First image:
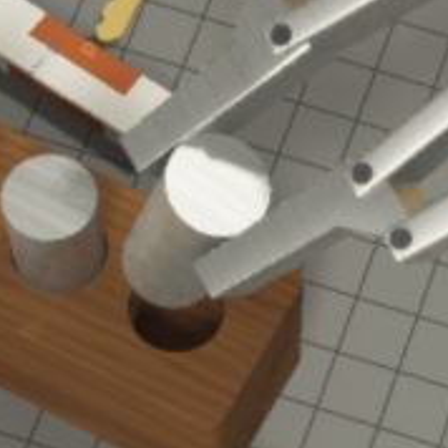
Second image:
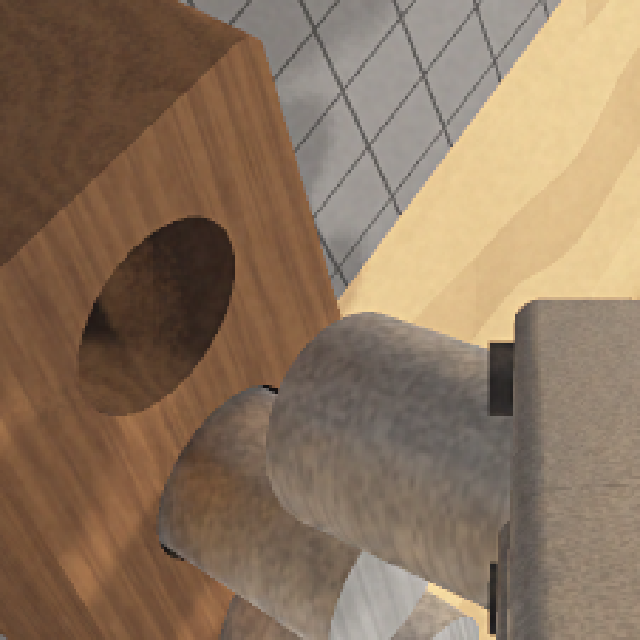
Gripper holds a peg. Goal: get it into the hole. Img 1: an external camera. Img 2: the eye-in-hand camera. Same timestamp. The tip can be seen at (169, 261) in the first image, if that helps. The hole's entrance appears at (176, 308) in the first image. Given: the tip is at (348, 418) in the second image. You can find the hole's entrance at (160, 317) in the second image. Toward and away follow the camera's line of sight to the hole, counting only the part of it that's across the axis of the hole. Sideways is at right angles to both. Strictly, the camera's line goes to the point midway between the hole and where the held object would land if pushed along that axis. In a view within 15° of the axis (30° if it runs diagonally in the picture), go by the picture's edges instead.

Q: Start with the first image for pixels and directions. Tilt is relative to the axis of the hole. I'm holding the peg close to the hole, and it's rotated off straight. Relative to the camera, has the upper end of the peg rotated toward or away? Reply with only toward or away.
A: toward

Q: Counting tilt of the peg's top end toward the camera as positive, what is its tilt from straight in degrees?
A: 9°

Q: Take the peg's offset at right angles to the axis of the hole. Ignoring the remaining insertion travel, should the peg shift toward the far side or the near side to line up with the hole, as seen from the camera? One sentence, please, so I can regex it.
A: It should shift toward the far side.

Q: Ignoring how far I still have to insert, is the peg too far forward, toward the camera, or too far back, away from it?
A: It's too far forward.

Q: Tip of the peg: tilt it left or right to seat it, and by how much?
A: Right by 13°

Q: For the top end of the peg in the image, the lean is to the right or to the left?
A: right
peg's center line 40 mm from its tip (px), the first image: (208, 199)
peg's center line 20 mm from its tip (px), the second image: (499, 479)
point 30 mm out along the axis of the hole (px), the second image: (379, 446)
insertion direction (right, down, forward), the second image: [-0.81, -0.38, 0.45]
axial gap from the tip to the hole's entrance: 25 mm
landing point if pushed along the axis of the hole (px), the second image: (166, 312)
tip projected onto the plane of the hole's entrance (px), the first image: (174, 310)

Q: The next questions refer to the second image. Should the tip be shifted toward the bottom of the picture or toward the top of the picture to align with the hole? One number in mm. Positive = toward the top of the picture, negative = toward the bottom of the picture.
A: -1
